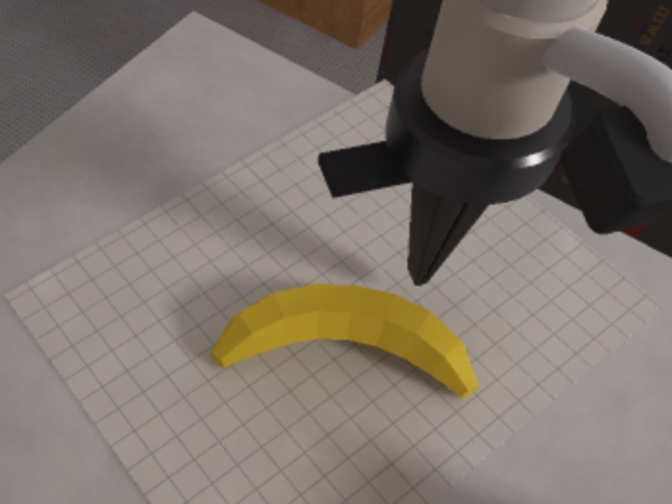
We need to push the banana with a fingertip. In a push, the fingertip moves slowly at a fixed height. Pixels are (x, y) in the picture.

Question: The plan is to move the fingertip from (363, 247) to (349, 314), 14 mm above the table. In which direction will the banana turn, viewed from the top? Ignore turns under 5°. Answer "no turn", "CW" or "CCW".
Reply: no turn

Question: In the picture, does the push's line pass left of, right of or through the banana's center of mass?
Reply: Through it

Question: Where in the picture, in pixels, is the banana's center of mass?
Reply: (347, 326)

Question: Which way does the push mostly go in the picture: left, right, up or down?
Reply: down
